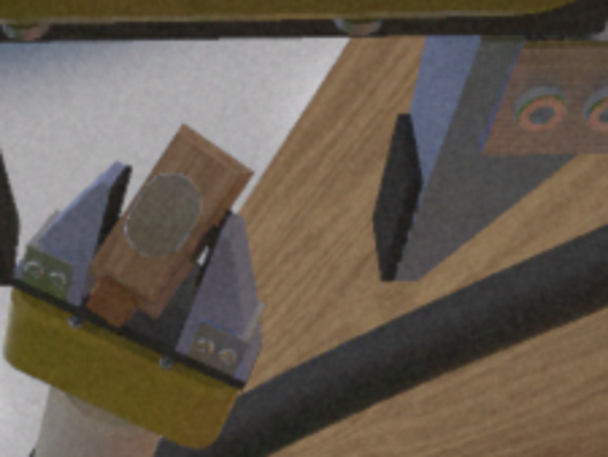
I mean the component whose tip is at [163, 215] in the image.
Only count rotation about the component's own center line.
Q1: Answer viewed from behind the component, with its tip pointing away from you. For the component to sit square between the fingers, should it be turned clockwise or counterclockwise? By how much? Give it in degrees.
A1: Clockwise, 10 degrees
